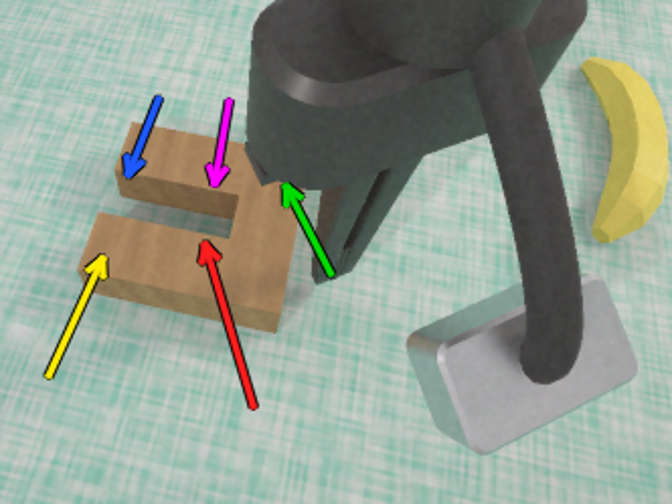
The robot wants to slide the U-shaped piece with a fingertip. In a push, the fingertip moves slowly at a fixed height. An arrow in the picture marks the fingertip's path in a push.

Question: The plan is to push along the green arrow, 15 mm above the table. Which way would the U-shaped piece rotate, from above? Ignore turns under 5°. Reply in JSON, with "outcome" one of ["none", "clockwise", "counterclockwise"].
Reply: {"outcome": "counterclockwise"}

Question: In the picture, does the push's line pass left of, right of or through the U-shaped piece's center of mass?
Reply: Right of it

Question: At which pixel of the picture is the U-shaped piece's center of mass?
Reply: (207, 224)
